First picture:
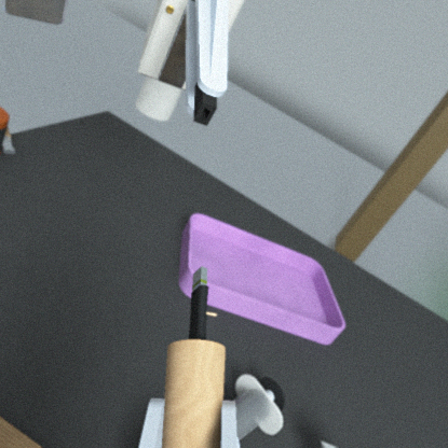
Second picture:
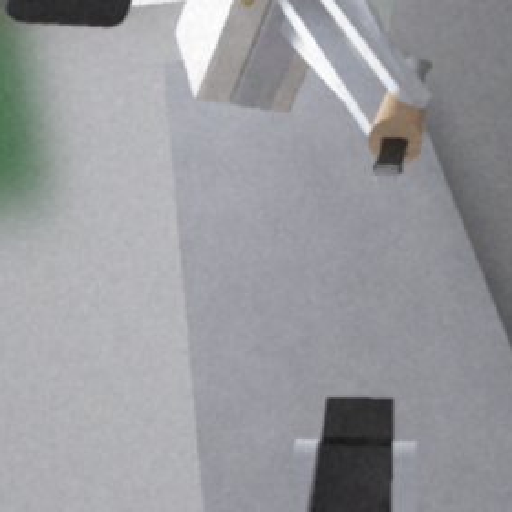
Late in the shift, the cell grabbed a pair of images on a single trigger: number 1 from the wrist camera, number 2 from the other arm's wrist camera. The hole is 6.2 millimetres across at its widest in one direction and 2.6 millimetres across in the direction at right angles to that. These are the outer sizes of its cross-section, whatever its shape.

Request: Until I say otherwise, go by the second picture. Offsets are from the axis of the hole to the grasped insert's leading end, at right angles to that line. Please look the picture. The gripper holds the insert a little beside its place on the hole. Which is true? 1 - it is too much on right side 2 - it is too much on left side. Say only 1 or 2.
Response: 1

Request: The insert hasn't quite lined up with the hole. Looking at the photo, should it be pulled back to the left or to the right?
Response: It should be pulled back to the left.

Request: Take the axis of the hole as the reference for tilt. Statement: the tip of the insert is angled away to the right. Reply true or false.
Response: false
